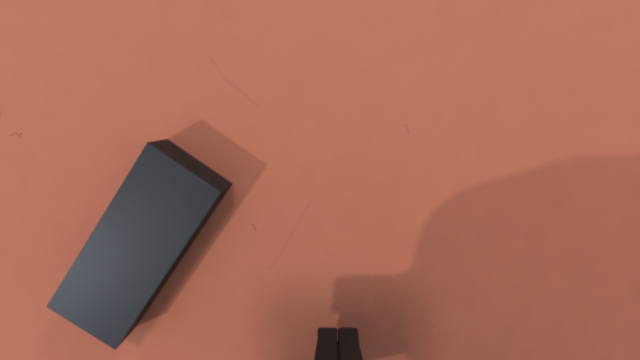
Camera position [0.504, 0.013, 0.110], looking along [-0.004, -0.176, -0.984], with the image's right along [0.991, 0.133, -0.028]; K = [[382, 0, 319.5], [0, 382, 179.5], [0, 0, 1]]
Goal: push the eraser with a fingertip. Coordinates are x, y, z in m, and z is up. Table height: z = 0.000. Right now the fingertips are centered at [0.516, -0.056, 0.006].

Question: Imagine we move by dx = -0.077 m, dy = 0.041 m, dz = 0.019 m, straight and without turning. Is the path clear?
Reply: Yes
